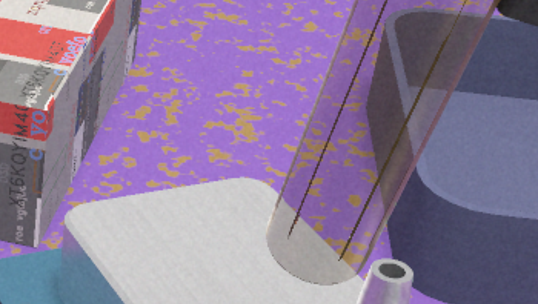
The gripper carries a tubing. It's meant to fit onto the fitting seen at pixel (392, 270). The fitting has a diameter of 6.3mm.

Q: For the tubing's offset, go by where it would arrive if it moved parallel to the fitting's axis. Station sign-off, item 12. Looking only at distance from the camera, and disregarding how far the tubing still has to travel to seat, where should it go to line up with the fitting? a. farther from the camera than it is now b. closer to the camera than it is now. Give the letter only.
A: a
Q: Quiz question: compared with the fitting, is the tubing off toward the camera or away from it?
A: Toward it
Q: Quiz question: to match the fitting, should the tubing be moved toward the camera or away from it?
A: Away from it
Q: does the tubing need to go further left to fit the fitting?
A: no
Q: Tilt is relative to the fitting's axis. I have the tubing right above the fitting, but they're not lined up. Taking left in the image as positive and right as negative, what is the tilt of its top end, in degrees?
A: -8°
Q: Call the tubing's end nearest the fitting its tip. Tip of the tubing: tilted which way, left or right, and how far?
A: 8° to the left
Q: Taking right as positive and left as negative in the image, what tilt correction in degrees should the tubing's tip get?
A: 8°
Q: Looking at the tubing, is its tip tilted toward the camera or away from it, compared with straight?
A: away
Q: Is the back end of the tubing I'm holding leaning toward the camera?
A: Yes.
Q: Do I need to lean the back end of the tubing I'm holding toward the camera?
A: No.
